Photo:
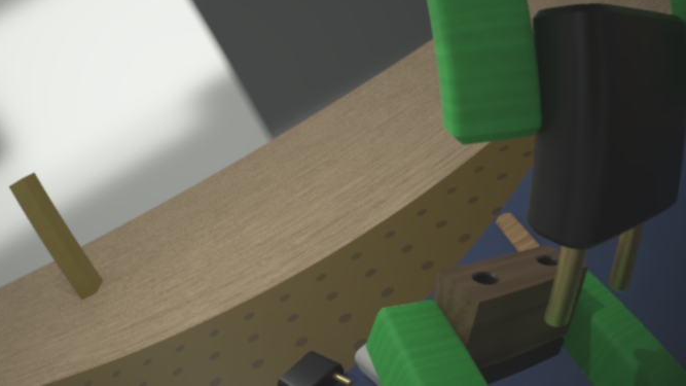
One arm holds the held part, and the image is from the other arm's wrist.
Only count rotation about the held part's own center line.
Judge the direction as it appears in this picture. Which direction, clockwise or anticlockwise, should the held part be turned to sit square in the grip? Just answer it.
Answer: Clockwise
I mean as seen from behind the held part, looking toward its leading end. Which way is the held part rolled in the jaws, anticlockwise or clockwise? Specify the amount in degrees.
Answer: Anticlockwise, 27°
